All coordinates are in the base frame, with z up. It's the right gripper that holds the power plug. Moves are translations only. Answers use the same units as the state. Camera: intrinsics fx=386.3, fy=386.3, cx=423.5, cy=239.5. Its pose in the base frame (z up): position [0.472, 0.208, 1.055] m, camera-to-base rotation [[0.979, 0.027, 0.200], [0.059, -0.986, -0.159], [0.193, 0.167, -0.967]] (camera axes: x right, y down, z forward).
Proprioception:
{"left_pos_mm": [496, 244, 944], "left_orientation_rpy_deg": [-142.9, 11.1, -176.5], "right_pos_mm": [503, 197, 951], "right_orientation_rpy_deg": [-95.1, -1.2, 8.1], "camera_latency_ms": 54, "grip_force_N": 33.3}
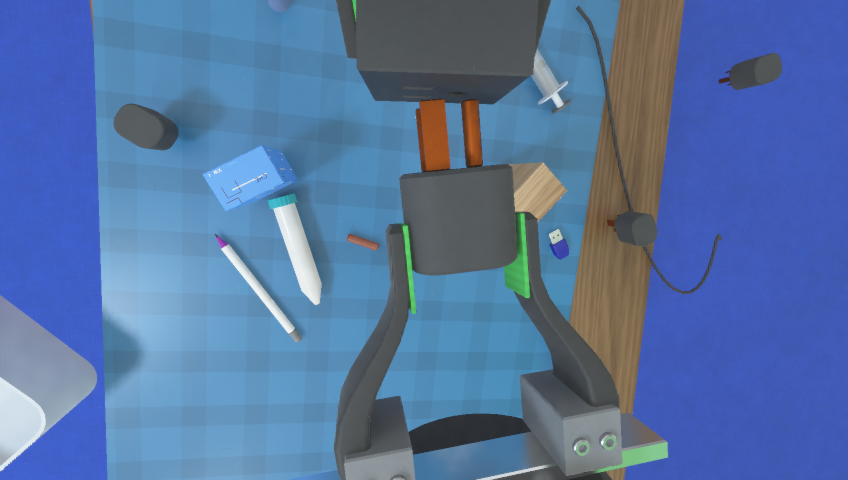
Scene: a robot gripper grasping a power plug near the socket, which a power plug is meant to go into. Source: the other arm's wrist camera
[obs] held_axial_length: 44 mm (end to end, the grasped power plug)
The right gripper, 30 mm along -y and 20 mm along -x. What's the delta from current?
[-20, -30, 0]
